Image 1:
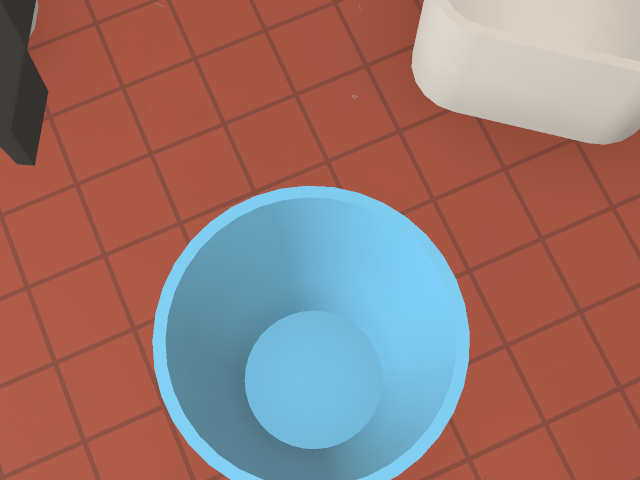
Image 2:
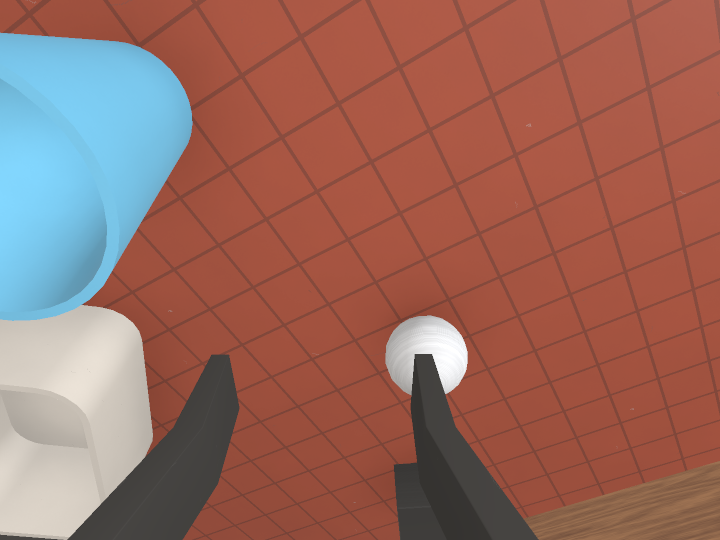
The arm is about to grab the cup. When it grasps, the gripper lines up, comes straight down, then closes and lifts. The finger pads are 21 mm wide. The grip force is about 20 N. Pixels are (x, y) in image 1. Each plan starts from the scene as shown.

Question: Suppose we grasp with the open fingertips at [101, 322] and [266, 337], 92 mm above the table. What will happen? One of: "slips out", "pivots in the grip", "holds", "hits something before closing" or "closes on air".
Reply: holds

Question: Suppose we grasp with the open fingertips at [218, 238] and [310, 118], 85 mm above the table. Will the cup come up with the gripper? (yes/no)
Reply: no

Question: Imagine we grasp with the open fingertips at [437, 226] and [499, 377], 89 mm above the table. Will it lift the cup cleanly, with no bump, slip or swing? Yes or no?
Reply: No

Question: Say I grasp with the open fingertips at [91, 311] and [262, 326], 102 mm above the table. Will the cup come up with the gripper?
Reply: Yes.

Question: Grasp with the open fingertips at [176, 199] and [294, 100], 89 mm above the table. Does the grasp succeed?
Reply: No.
